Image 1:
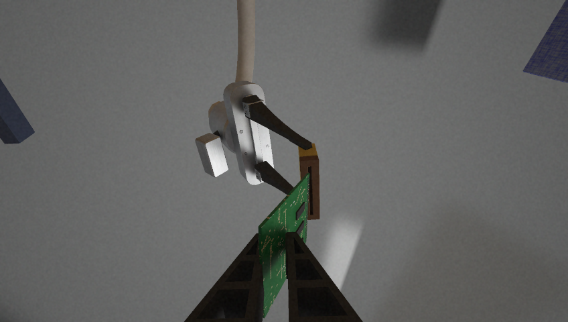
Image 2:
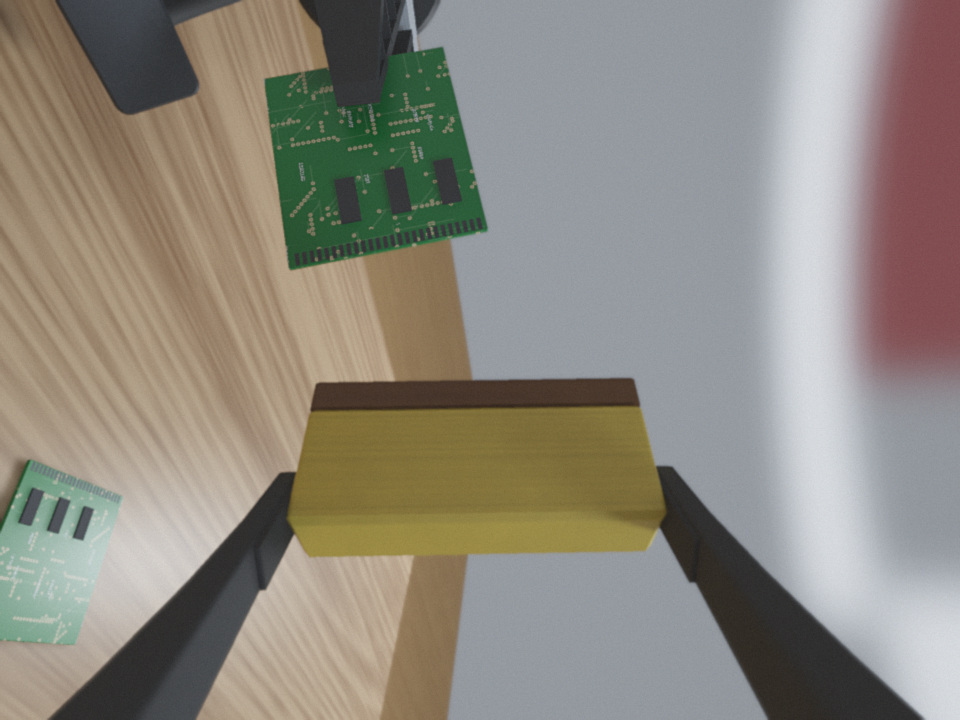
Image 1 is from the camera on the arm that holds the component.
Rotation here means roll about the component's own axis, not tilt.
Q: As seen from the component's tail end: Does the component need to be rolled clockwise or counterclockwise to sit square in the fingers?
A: Counterclockwise
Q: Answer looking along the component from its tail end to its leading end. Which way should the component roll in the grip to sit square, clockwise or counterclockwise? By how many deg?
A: 2 degrees counterclockwise
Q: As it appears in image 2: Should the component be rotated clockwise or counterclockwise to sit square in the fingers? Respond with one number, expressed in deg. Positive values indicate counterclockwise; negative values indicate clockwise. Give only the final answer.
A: -2
